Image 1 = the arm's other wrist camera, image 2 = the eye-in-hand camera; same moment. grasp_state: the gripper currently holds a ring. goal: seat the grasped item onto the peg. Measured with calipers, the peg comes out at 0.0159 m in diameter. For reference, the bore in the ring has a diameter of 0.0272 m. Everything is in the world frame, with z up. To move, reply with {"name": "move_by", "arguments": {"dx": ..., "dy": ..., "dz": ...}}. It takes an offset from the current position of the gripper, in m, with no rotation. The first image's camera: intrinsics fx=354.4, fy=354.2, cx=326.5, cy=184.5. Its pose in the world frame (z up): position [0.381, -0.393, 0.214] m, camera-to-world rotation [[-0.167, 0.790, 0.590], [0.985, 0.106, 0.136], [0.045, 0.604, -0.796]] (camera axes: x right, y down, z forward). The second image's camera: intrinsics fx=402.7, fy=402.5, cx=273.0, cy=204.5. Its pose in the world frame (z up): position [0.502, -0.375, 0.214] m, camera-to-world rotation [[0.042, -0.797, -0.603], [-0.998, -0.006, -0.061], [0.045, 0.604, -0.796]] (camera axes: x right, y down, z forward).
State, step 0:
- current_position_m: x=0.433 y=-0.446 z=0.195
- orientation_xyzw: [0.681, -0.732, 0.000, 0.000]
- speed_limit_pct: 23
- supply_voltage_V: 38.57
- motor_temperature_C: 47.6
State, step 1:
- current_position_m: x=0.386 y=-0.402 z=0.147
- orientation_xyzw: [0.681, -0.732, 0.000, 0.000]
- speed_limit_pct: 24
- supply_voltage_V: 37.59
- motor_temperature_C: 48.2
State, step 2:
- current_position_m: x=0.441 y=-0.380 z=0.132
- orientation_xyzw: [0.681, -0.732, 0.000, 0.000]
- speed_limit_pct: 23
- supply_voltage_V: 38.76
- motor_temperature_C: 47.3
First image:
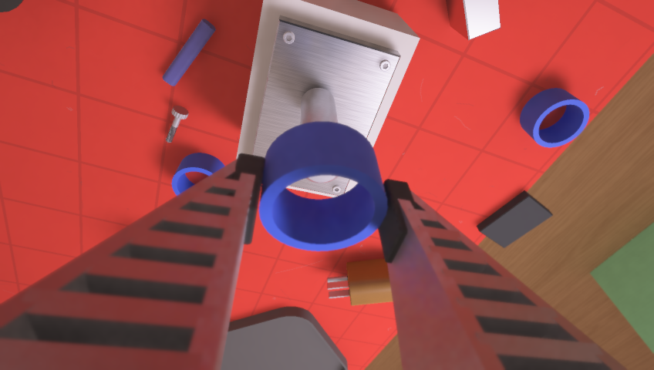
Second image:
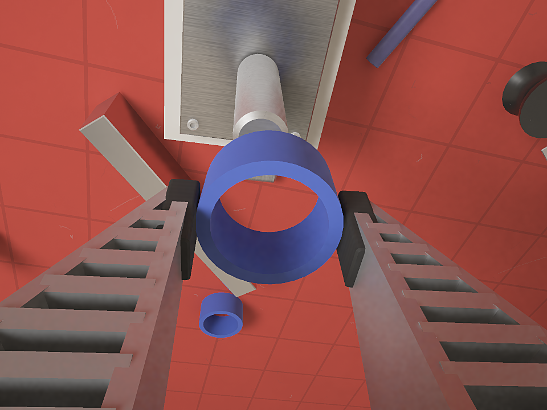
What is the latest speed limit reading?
23%

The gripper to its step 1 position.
{"name": "move_by", "arguments": {"dx": -0.055, "dy": -0.022, "dz": 0.015}}

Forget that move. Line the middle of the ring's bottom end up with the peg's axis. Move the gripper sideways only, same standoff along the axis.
{"name": "move_by", "arguments": {"dx": 0.008, "dy": 0.002, "dz": 0.000}}

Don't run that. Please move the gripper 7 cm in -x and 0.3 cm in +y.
{"name": "move_by", "arguments": {"dx": -0.070, "dy": 0.003, "dz": 0.000}}
